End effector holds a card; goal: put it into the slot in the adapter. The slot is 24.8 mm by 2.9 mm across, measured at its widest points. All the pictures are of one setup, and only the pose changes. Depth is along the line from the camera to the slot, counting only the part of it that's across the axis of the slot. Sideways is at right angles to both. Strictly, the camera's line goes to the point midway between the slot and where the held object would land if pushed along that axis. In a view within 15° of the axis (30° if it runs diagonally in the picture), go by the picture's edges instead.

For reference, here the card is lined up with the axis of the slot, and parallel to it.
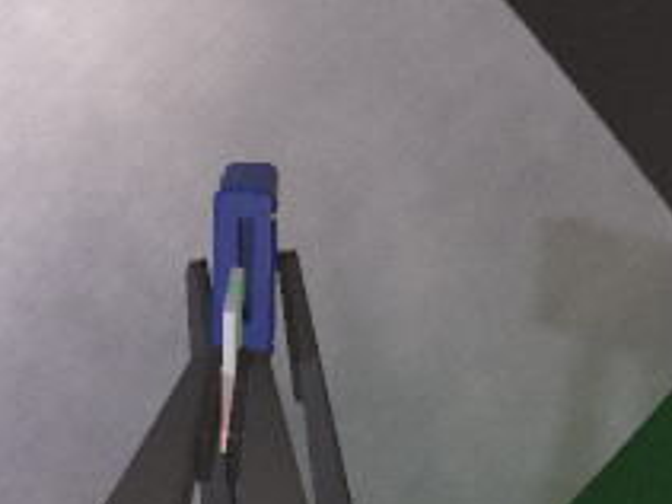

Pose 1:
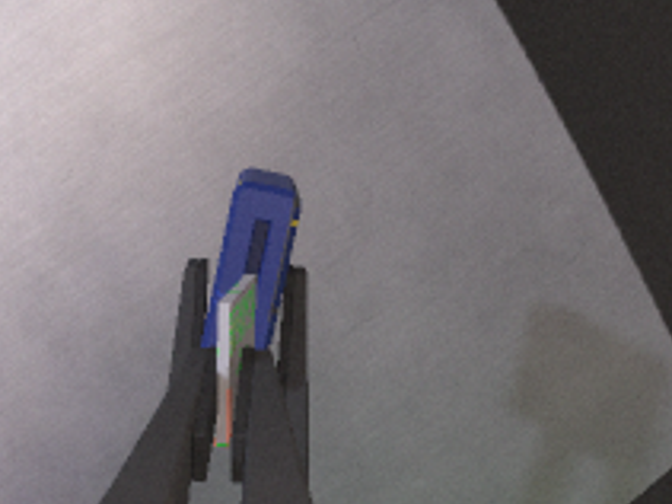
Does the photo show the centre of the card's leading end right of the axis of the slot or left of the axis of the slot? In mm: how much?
0.0 mm
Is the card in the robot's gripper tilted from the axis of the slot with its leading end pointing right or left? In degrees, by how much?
7° right
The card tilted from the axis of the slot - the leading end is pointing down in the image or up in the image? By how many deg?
1° down
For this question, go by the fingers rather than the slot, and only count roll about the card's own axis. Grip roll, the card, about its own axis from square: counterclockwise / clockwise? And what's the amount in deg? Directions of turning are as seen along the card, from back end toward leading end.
0°

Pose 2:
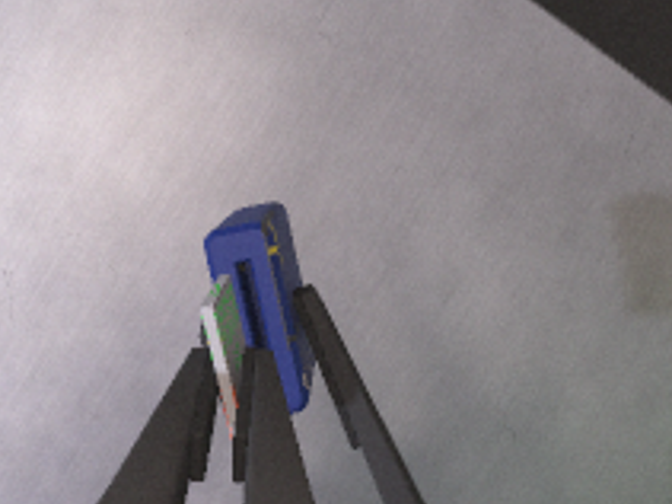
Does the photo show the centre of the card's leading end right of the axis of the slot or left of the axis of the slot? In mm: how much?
1.1 mm left
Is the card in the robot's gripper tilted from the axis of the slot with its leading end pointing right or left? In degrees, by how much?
2° left
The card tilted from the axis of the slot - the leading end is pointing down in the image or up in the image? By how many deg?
0°
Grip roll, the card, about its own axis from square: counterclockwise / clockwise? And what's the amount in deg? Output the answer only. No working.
14° counterclockwise

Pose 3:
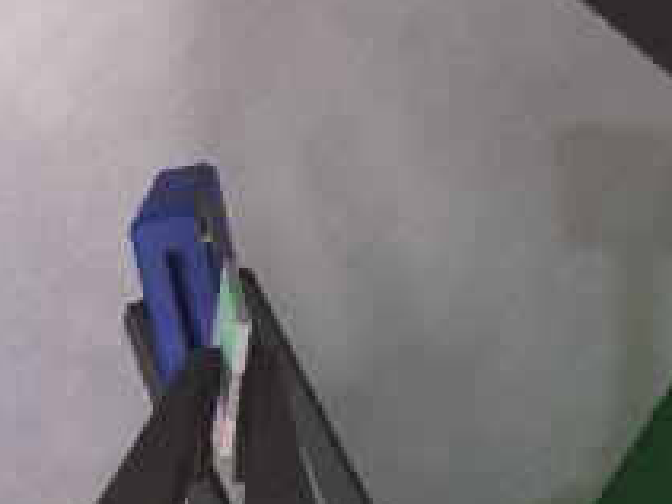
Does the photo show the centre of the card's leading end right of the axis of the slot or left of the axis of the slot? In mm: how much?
6.5 mm right
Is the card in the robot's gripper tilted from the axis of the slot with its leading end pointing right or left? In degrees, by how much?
7° left
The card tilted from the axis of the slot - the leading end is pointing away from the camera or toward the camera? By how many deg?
1° toward
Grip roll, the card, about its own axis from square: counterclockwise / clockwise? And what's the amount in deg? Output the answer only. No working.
7° clockwise

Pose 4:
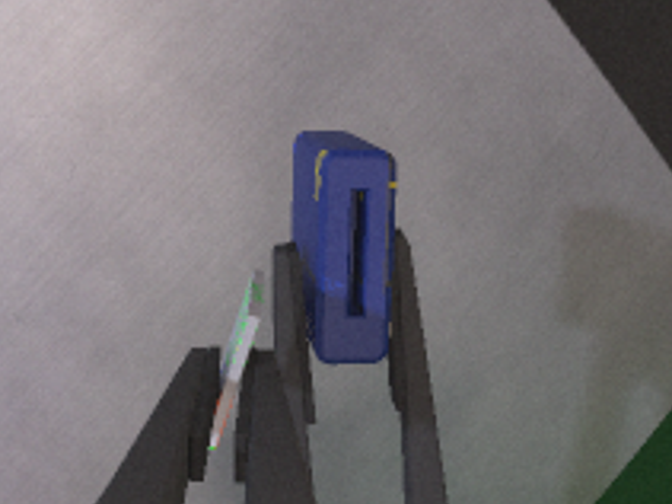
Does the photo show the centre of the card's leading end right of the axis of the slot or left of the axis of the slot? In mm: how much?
26.7 mm left
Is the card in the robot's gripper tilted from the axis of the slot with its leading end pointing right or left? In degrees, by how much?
6° right
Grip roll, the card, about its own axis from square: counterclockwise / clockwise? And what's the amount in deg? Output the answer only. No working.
17° clockwise

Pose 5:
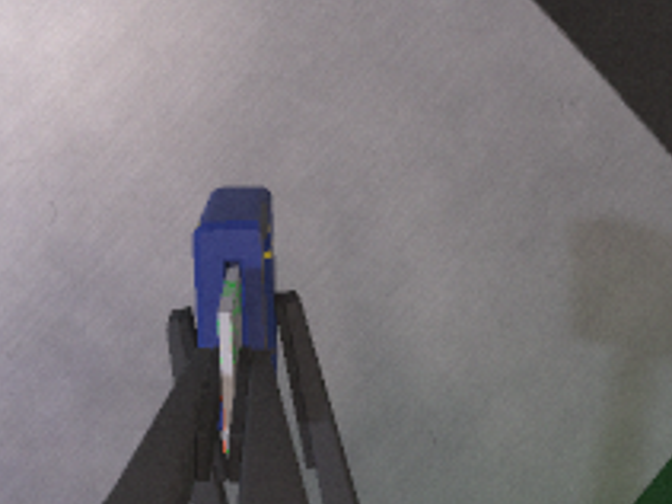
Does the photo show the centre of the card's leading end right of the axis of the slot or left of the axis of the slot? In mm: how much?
0.1 mm right
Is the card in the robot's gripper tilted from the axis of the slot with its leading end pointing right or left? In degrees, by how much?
0°
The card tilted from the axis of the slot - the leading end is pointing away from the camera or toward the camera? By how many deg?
0°
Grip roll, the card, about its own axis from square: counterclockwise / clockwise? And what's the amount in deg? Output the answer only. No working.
3° counterclockwise

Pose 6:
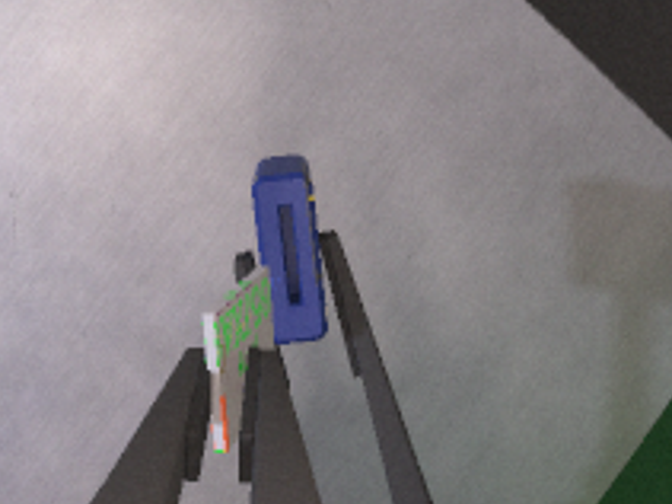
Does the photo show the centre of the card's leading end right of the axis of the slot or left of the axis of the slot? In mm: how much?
4.7 mm left
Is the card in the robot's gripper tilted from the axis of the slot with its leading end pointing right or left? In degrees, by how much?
15° right
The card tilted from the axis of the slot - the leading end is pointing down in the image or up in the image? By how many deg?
3° up
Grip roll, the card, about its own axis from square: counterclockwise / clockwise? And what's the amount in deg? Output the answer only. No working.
5° counterclockwise
